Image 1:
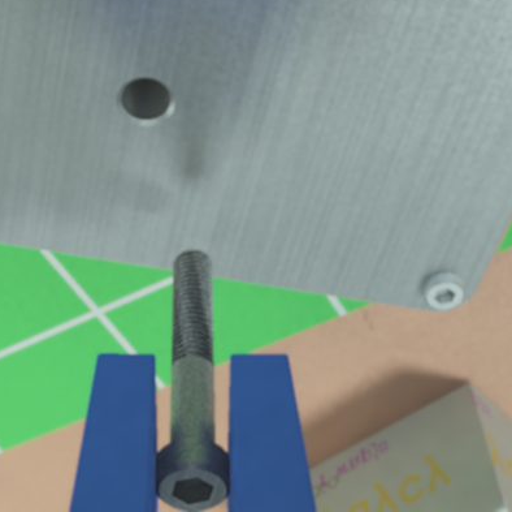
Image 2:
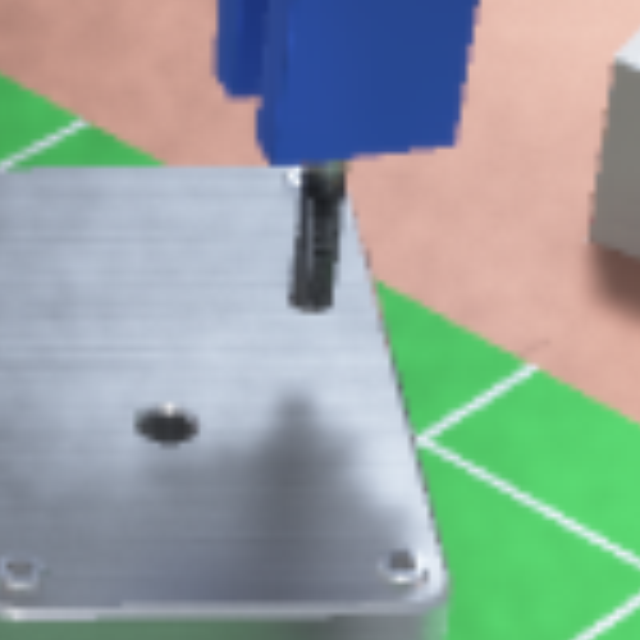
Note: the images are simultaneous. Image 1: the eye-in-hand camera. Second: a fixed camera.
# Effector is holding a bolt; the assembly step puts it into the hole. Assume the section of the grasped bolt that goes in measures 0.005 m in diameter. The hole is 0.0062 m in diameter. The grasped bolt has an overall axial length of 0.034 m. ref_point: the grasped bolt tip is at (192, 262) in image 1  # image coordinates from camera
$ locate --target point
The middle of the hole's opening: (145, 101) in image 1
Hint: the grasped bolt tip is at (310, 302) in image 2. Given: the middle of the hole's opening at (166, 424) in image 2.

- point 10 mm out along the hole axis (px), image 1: (142, 148)
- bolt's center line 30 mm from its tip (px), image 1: (192, 457)
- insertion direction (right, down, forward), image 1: [0.01, -0.57, 0.82]
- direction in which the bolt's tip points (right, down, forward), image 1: [0.01, -0.57, 0.82]
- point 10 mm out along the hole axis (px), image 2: (173, 349)
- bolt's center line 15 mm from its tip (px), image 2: (322, 188)
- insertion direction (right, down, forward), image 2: [-0.08, 0.80, 0.60]
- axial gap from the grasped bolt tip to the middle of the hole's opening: 10 mm
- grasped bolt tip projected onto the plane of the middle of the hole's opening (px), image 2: (302, 373)
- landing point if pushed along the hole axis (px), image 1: (192, 214)
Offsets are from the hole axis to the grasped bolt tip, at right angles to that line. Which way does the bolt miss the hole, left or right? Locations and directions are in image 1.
right
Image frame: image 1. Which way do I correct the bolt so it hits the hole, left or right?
left
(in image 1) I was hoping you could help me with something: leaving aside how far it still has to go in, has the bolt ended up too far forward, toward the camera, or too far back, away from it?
back
